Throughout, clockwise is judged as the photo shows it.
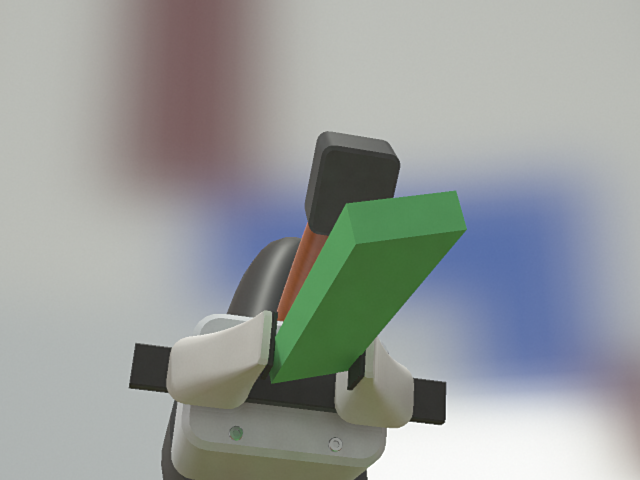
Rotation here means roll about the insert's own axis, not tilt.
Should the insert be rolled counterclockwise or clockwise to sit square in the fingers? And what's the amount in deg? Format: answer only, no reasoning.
17 deg clockwise
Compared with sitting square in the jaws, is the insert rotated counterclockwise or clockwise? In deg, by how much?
17 deg counterclockwise
